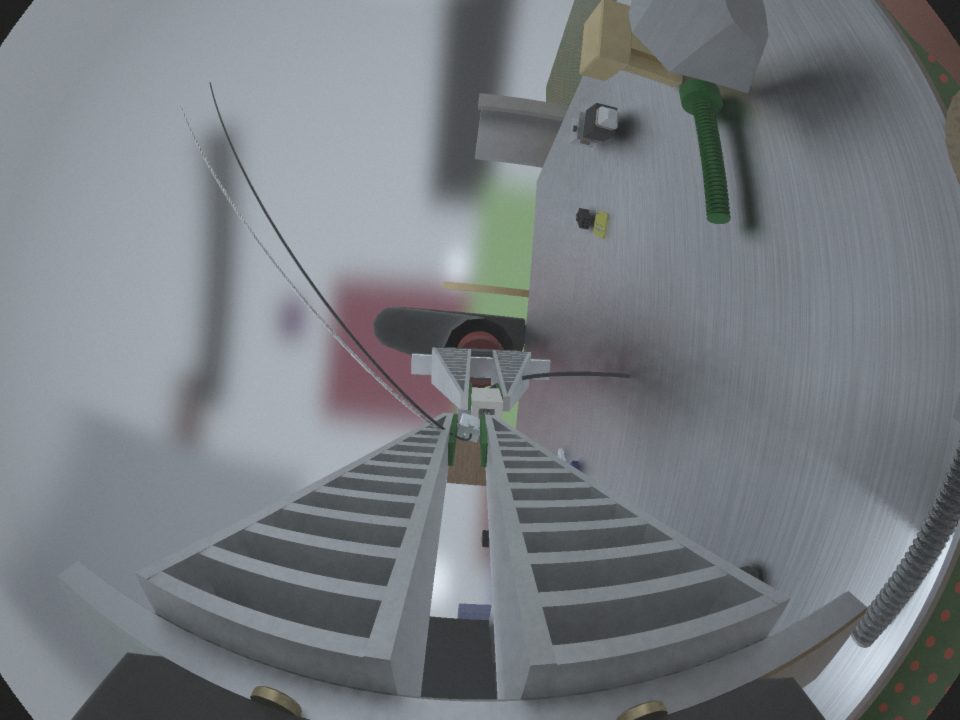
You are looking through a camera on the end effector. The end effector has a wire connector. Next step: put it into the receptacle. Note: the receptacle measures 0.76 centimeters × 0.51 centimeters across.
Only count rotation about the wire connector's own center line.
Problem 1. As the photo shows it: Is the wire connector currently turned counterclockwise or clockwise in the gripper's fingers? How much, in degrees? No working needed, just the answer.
clockwise, 16 degrees

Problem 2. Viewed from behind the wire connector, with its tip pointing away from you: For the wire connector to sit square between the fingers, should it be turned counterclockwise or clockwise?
counterclockwise
